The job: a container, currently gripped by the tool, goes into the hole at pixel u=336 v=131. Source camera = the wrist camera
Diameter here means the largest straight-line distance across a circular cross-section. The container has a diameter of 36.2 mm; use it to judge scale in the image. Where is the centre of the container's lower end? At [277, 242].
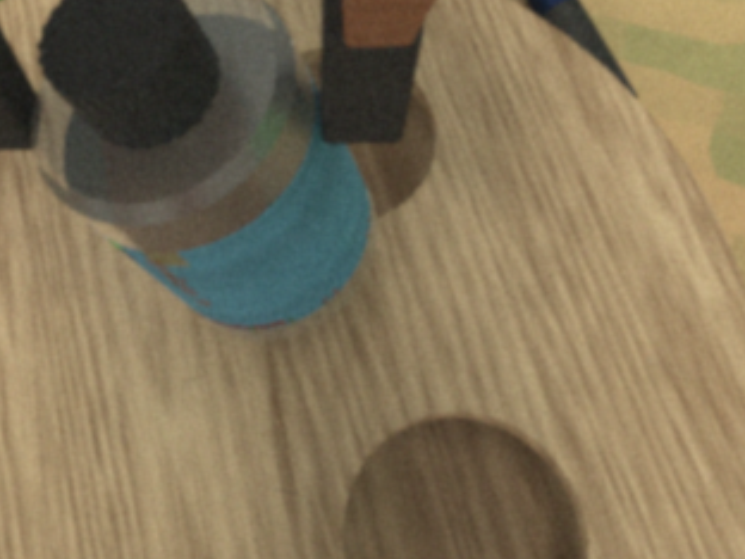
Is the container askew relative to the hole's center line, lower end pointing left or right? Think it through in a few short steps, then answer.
Lower end at [277, 242]
50 mm back along its center line: [160, 95]
If it were straight, that would be at [264, 92]
The difference has a component of 105.3 px left
At about 7.96 px/mm, that's 105.3 / 7.96 = 13.2 mm
Its top leans asin(13.2 / 50) = 15° that way, so its lower end points right
Answer: Right
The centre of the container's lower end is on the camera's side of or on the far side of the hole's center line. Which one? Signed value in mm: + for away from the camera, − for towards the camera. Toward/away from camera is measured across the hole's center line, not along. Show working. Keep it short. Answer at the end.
Lower end at [277, 242], hole at [336, 131]
Gap along the axis ≈ 4.4 mm
Pushed straight in, it lands at [278, 251]
Its miss has a component of 119.2 px towards the camera
Scale that way ≈ 4.94 px/mm
Offset = 119.2 / 4.94 = 24.1 mm
Answer: -24.1
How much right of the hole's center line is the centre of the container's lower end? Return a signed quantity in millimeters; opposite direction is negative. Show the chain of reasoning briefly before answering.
Lower end at [277, 242], hole at [336, 131]
Gap along the axis ≈ 4.4 mm
Pushed straight in, it lands at [278, 251]
Its miss has a component of 58.6 px left
Scale that way ≈ 5.46 px/mm
Offset = 58.6 / 5.46 = 10.7 mm
Answer: -10.7
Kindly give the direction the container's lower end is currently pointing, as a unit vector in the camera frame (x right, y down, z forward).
[0.27, 0.42, 0.87]
